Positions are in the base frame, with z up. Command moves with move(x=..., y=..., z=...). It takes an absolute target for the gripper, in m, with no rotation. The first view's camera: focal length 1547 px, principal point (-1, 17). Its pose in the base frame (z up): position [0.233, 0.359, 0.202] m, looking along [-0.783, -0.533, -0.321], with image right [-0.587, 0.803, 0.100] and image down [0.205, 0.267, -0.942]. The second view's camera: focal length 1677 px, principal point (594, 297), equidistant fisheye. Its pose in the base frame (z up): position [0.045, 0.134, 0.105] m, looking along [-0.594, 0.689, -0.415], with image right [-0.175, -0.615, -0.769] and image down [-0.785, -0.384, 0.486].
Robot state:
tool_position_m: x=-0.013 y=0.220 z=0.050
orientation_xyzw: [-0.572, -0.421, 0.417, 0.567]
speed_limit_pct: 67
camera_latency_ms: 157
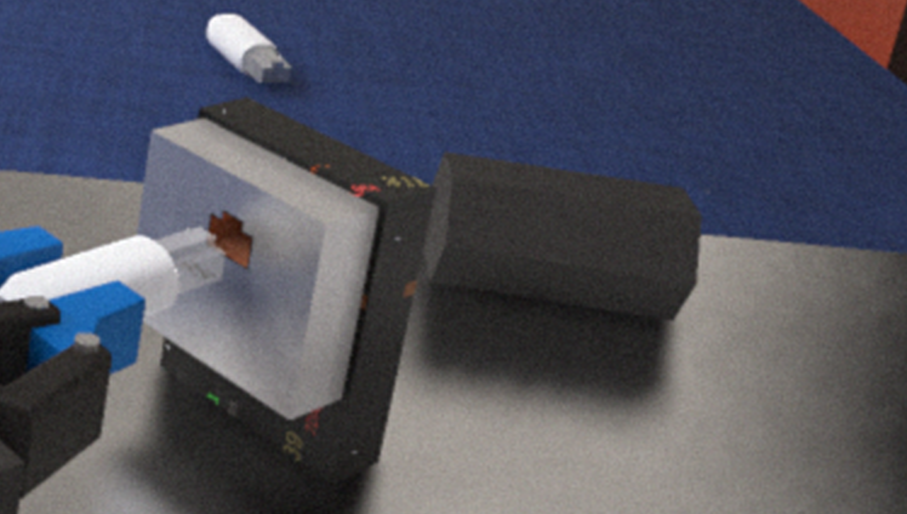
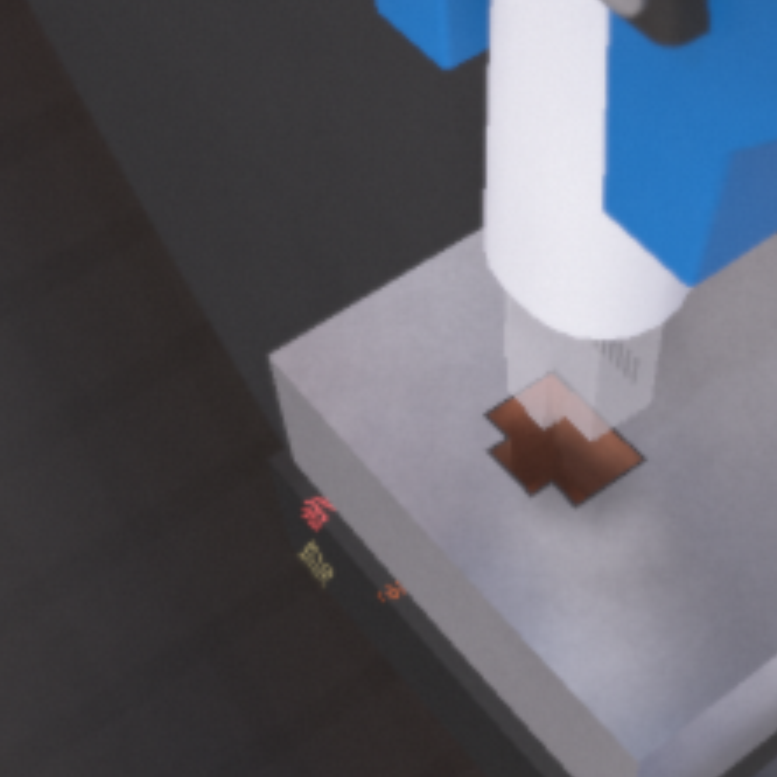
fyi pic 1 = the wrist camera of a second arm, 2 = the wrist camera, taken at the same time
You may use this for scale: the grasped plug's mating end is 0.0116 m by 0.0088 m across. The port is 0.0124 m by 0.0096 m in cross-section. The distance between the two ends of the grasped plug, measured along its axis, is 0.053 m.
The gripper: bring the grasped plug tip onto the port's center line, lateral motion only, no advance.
move(x=-0.013, y=0.220, z=0.051)
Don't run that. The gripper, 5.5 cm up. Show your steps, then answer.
Now at x=-0.013 y=0.220 z=0.050
Move by x=0.000 y=0.000 z=0.055
x: -0.013 + 0.000 = -0.013
y: 0.220 + 0.000 = 0.220
z: 0.050 + 0.055 = 0.105
=> move(x=-0.013, y=0.220, z=0.105)
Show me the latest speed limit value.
67%
